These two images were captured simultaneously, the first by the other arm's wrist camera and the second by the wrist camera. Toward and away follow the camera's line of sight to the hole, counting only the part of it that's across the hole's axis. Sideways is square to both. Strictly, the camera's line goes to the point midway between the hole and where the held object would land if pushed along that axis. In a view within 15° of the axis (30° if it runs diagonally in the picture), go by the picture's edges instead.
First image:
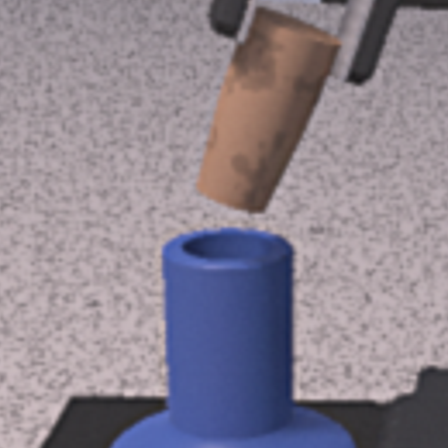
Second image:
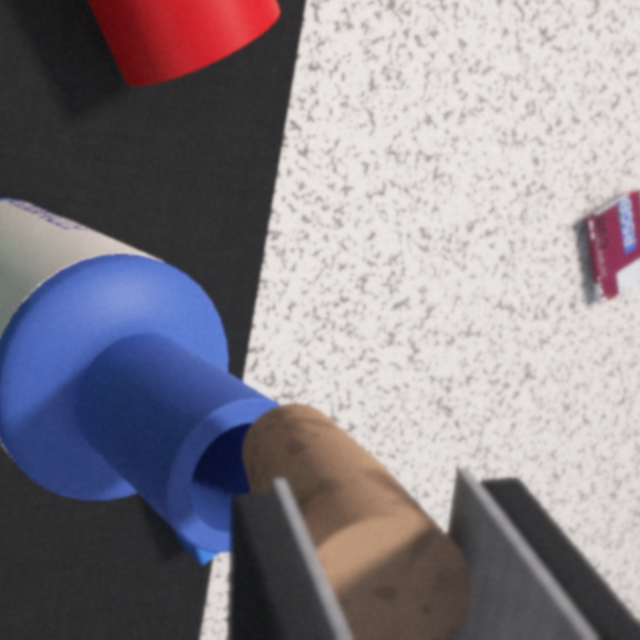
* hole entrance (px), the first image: (228, 246)
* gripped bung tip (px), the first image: (231, 198)
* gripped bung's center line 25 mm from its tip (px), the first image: (285, 52)
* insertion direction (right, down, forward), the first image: [-0.05, 0.94, 0.34]
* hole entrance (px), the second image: (242, 478)
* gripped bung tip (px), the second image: (291, 449)
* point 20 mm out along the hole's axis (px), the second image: (341, 555)
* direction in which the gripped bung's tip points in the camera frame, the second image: [-0.06, -0.24, 0.97]
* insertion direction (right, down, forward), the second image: [-0.40, -0.22, 0.89]
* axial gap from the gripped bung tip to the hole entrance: 10.8 mm
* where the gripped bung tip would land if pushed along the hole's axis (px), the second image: (240, 415)
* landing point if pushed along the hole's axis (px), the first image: (232, 262)
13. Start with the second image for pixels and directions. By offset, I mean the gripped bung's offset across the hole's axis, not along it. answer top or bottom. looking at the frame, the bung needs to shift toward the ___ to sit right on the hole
bottom
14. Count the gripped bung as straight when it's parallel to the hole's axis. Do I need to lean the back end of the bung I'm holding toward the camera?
No.
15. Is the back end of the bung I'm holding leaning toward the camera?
Yes.
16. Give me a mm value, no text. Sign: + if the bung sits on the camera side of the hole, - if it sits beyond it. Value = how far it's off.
6.1
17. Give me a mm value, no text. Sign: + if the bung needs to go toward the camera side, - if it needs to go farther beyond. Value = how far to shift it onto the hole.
-6.1
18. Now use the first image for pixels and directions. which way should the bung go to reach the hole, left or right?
left
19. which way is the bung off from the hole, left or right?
right
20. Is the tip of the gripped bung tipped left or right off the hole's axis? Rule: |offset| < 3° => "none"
left
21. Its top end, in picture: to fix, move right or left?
left
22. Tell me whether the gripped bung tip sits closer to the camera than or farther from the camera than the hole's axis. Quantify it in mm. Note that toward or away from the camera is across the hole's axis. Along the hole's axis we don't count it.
closer, 8.8 mm
